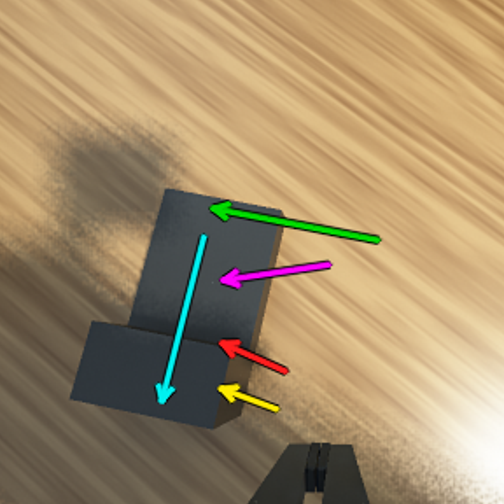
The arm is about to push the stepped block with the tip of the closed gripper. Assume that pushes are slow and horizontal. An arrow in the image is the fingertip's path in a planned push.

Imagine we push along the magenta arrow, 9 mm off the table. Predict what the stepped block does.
It slides, and turns counterclockwise by about 25° (seen from above).

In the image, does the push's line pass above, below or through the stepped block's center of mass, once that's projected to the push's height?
Above it

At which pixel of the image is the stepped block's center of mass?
(189, 326)

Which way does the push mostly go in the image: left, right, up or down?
left

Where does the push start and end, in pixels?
From (328, 264) to (223, 280)
